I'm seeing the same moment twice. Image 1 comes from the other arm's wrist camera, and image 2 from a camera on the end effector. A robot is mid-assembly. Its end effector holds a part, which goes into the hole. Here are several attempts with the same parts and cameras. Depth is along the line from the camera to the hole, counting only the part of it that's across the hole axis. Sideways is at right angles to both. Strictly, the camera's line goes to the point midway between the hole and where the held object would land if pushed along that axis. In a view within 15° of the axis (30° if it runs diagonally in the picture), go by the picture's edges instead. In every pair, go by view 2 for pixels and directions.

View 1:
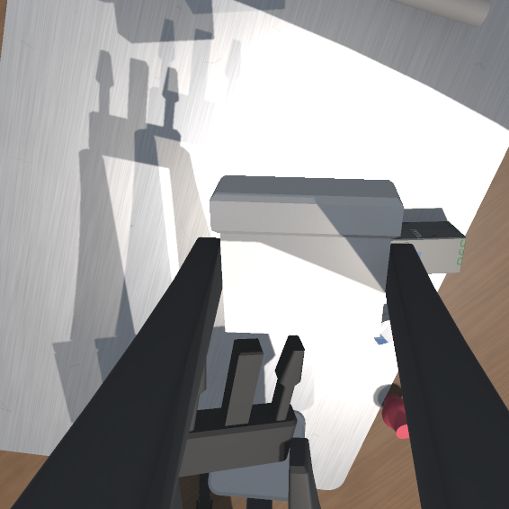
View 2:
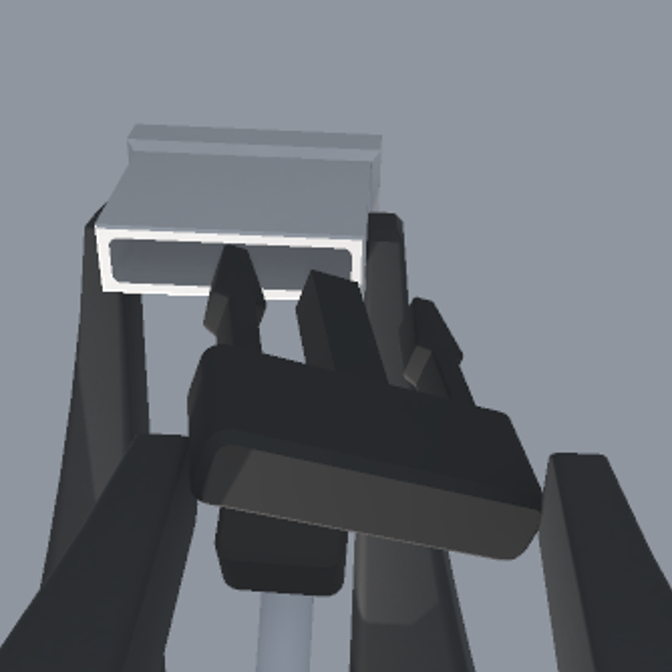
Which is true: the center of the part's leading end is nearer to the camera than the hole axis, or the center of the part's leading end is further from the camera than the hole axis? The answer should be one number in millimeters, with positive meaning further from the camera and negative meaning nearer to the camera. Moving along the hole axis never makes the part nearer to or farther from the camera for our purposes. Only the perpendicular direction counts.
-4
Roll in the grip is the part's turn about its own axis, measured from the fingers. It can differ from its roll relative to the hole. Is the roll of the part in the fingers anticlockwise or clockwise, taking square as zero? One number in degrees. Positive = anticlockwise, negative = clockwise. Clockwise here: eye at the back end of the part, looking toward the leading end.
-20

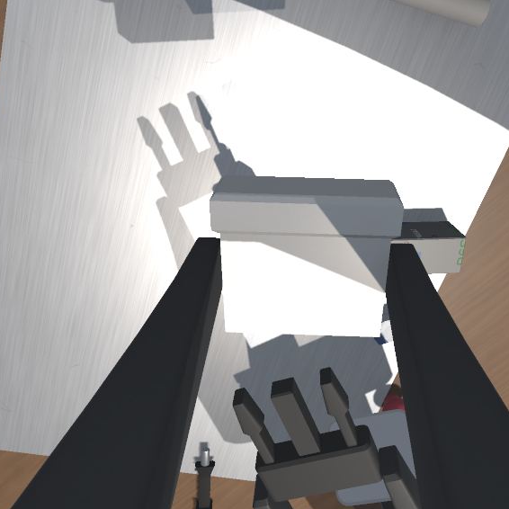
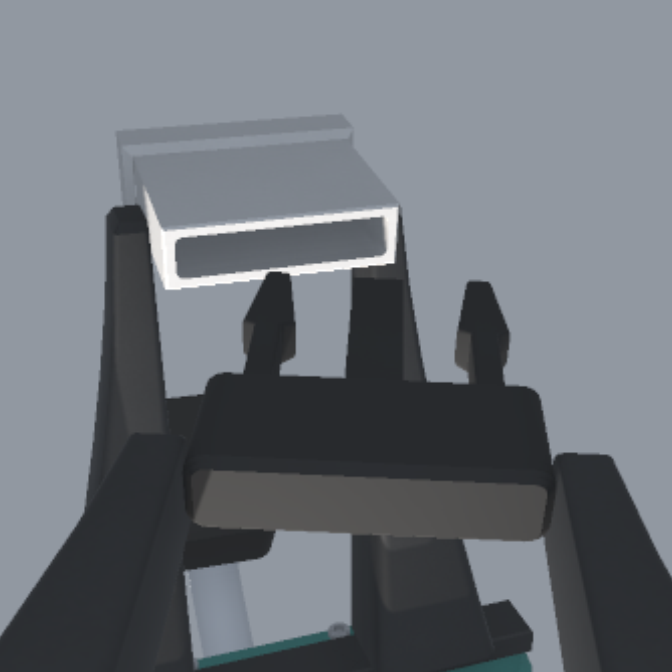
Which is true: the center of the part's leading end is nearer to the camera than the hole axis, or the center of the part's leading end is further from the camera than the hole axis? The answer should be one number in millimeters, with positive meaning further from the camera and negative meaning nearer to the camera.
-2
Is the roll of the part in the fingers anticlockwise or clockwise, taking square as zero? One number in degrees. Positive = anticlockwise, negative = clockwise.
0
